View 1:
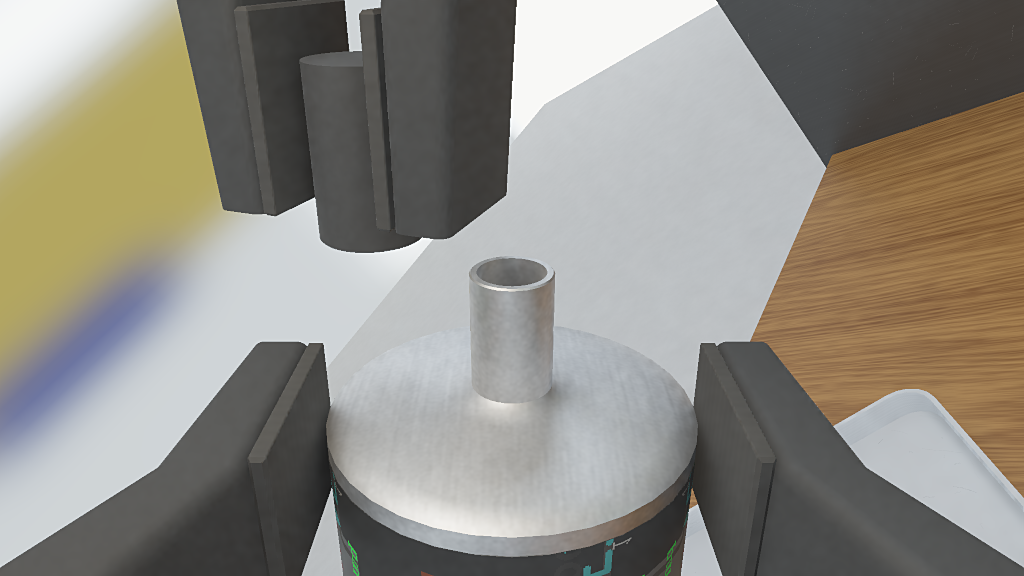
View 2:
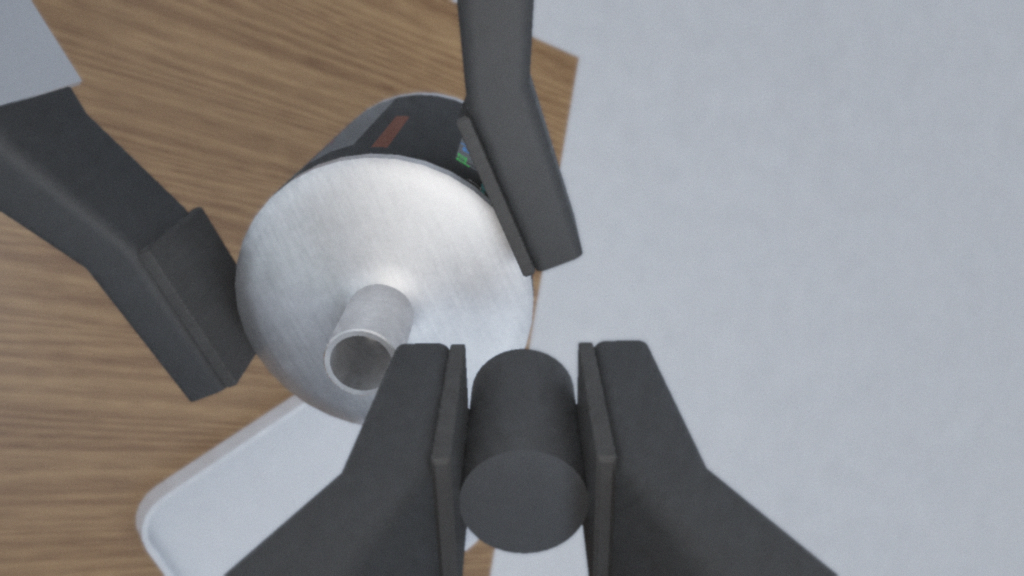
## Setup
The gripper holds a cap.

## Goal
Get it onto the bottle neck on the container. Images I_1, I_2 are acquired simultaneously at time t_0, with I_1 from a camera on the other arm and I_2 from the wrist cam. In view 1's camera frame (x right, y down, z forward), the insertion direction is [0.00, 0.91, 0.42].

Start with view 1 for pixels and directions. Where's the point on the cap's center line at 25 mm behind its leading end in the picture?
[360, 71]
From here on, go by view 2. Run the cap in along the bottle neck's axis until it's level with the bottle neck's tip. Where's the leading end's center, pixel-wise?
[522, 392]
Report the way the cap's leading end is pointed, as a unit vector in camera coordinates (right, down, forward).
[0.01, -0.40, 0.92]
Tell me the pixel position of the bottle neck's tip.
[361, 363]
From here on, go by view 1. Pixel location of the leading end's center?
[373, 234]
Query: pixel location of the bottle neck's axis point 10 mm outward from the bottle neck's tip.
[511, 203]
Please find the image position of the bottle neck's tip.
[511, 271]
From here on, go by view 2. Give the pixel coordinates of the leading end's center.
[522, 393]
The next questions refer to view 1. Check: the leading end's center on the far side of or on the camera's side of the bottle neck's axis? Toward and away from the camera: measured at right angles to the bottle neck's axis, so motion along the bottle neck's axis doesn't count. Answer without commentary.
far side
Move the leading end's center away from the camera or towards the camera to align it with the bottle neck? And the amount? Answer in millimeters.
towards, 16.9 mm
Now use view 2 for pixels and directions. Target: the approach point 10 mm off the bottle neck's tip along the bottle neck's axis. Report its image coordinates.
[347, 397]
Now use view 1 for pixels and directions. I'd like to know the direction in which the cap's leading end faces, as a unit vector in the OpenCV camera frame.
[0.00, 0.91, 0.42]
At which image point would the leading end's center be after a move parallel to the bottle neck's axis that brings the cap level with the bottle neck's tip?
[373, 235]
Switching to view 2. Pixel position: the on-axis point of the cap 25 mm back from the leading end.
[523, 494]
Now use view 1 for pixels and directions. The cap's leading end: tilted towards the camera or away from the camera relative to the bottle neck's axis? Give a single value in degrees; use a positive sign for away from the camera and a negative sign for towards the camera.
0
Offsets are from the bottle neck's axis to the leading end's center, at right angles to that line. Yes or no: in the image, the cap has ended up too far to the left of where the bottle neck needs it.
Yes
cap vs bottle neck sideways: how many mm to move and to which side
20.2 mm, right
